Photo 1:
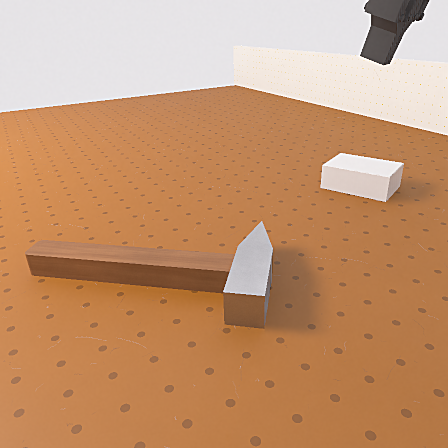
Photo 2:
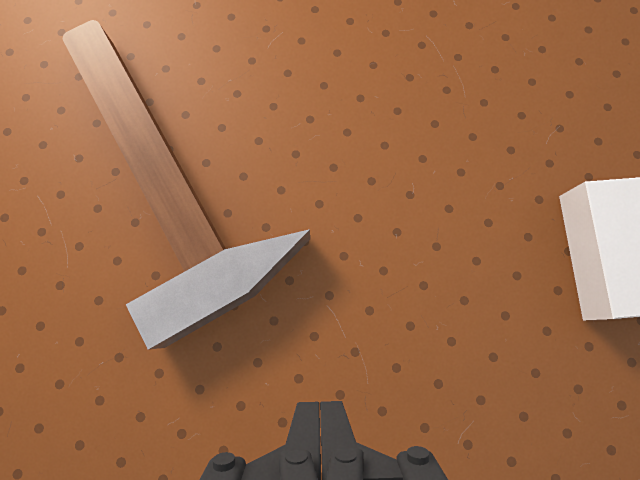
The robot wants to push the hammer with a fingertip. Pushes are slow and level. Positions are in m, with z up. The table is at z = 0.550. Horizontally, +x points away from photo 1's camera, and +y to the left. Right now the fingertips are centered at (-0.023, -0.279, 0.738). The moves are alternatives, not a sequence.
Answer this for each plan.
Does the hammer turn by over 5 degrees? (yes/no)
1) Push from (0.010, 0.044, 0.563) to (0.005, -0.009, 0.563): no
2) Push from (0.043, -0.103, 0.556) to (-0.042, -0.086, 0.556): yes
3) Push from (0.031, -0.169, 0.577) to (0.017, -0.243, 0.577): yes
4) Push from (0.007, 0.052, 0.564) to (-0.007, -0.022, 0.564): no
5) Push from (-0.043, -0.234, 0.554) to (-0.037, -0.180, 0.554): no
